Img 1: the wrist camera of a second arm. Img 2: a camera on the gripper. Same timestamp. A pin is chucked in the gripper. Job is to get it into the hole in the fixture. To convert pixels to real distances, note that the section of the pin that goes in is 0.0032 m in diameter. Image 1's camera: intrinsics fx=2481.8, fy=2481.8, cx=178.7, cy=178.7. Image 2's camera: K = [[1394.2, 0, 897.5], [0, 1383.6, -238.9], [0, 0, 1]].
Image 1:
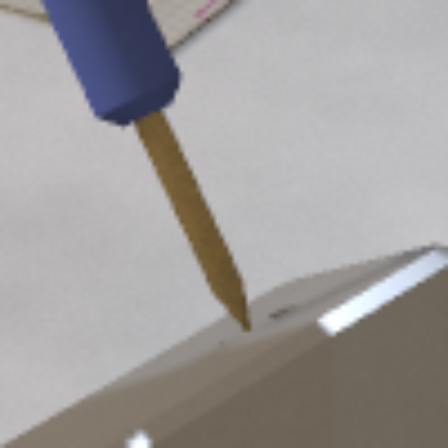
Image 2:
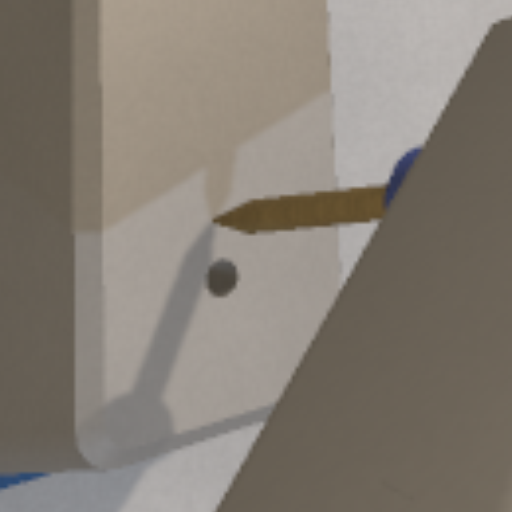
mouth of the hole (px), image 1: (283, 311)
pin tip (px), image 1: (249, 331)
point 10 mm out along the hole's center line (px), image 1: (242, 220)
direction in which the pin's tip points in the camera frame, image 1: [0.43, 0.90, 0.02]
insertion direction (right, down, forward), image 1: [0.41, 0.91, 0.08]
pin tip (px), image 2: (214, 220)
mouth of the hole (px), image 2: (222, 278)
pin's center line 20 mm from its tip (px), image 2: (375, 203)
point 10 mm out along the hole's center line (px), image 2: (296, 269)
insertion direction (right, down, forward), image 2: [-0.90, 0.22, 0.38]
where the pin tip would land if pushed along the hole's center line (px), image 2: (213, 221)
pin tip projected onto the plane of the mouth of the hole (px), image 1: (249, 333)
